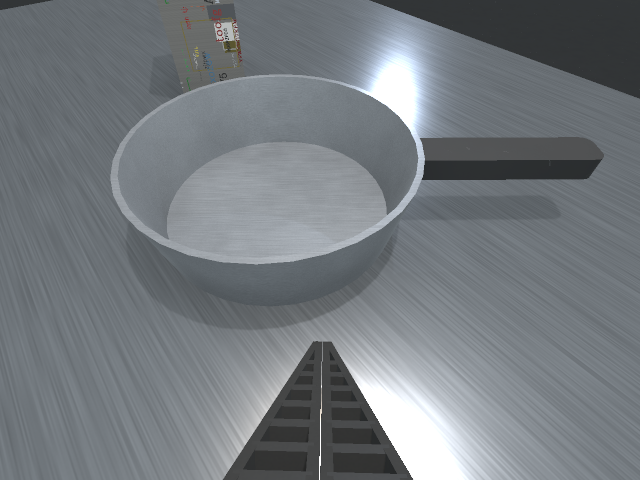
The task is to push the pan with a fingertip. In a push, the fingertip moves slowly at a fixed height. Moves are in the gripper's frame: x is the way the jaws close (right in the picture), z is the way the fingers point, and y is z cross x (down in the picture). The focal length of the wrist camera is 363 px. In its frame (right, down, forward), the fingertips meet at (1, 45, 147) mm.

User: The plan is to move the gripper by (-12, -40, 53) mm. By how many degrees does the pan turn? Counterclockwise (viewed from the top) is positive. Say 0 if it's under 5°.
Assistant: 0
